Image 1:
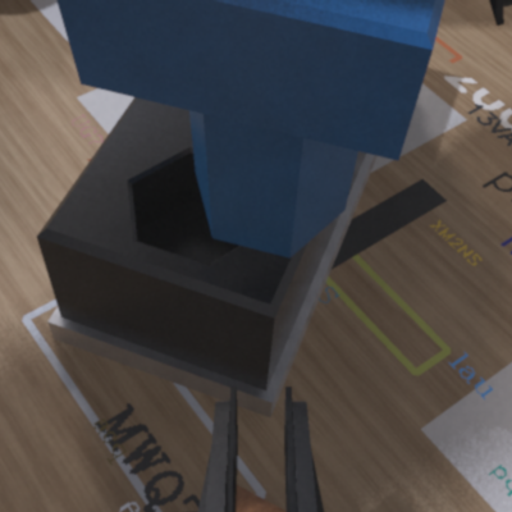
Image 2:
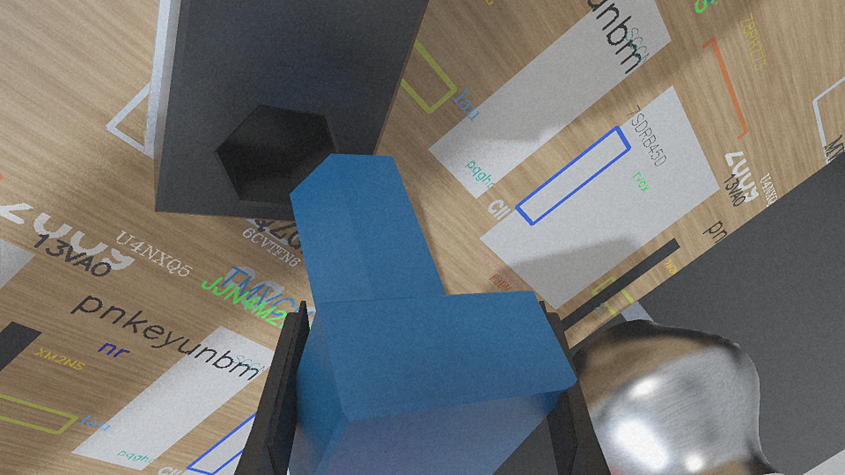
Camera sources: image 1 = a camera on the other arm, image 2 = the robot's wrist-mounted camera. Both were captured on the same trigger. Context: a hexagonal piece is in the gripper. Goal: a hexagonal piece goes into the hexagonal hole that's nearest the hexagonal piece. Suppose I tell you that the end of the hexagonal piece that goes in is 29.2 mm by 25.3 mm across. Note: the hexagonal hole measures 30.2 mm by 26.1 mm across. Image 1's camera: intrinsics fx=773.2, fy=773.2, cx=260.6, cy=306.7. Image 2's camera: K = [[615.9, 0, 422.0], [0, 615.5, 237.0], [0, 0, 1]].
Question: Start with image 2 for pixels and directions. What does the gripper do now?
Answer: Swing the hexagonal piece's back end 3° right and 9° closer to the camera, pivoting on its leading end. Roll it 5° clockwise, as seen from its back end. Move the hexagonal piece 12.7 mm left and 7.8 mm closer to the camera. Then guide it straight in.

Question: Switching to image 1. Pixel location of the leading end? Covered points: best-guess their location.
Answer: (269, 194)

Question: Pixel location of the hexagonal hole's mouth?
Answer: (198, 203)

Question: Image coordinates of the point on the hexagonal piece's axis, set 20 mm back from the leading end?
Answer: (273, 128)

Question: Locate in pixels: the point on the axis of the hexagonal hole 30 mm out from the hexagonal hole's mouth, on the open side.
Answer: (195, 86)

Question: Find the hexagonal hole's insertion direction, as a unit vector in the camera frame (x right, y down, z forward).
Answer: [-0.05, 0.55, 0.83]

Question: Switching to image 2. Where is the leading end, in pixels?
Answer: (349, 191)

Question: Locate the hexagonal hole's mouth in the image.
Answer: (282, 161)

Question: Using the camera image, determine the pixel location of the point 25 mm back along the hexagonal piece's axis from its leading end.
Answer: (374, 272)

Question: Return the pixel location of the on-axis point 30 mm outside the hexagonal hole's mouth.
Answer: (305, 239)

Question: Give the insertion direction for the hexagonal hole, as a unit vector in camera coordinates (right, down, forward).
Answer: [-0.32, -0.63, 0.71]

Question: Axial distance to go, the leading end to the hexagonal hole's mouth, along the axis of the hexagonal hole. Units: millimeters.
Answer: 9.5 mm

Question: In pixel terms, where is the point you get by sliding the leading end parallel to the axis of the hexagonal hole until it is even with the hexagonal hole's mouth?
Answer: (340, 169)

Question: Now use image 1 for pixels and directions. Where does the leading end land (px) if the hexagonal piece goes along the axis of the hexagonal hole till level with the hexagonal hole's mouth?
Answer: (266, 226)
